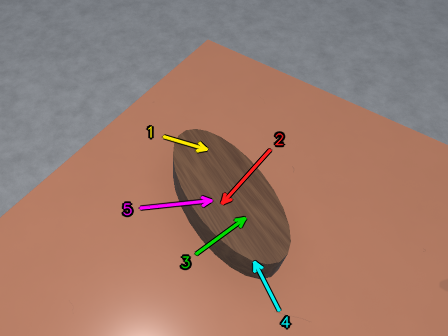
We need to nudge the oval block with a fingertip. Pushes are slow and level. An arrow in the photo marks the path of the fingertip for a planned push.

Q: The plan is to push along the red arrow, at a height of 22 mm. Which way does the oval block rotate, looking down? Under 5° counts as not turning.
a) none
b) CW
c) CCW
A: a
